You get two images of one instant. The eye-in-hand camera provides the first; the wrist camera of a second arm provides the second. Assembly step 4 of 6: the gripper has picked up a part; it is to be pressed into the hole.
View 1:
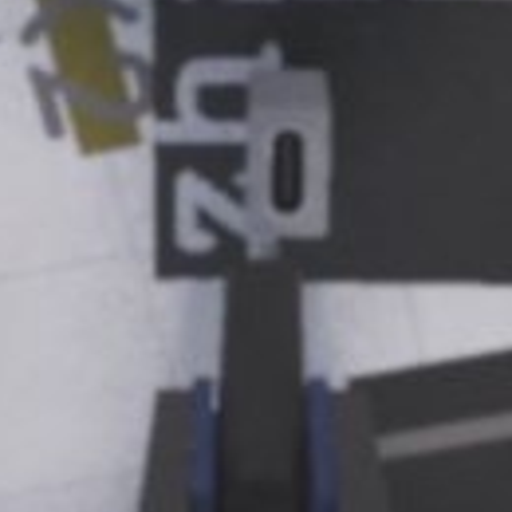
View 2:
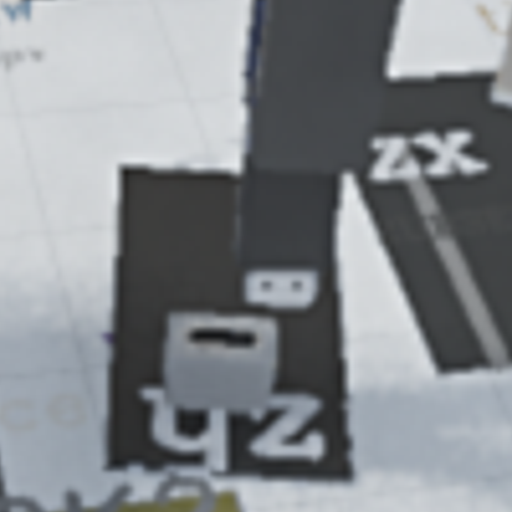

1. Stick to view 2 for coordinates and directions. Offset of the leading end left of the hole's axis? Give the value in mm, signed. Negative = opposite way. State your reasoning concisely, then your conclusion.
Leading end at [279, 297], hole at [222, 337]
Gap along the axis ≈ 9.7 mm
Pushed straight in, it lands at [270, 353]
Its miss has a component of 49.4 px right
Scale that way ≈ 7.99 px/mm
Offset = 49.4 / 7.99 = 6.2 mm
Answer: -6.2

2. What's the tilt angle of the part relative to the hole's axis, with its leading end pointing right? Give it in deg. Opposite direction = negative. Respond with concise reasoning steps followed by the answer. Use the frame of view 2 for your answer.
Leading end at [279, 297]
20 mm back along its center line: [293, 173]
If it were straight, that would be at [298, 171]
The difference has a component of 5.1 px left
At about 8.77 px/mm, that's 5.1 / 8.77 = 0.6 mm
Its rear end leans asin(0.6 / 20) = 2° that way, so its leading end points right
Answer: 2

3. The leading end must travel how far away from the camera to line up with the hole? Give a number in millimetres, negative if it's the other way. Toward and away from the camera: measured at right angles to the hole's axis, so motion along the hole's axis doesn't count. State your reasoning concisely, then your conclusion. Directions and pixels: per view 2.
View 2: leading end at [279, 297], hole at [222, 337]
View 1: leading end at [264, 278], hole at [287, 172]
Let g be the gap along the axis, d the offset away from view 2's camera, and s the offset to the right in view 2
s ≈ 6.2 mm
In view 2 it looks 5.7 mm out along the axis: 0.71 g + 0.71 d - 0.01 s = 5.7
In view 1 it looks -2.7 mm across the axis (right is positive): 0.98 d - 0.19 s = -2.7
Solving: g = 9.7 mm, d = -1.6 mm
Answer: 1.6

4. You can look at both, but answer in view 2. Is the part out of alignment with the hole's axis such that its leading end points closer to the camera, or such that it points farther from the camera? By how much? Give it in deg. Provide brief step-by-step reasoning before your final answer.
If it were straight, the part would be seen about 46° from end-on
It's seen about 45° from end-on
Its rear end leans 46 - 45 = 1° closer to the camera, so its leading end points farther from the camera
Answer: farther, 1 degree
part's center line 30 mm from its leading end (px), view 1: [261, 470]
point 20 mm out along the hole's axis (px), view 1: [294, 277]
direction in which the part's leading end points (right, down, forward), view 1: [0.06, -0.33, 0.94]
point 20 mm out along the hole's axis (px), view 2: [238, 218]
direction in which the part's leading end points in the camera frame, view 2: [0.01, 0.70, 0.72]
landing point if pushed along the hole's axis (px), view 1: [262, 228]

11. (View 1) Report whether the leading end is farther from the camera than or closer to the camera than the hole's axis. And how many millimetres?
farther, 5.8 mm
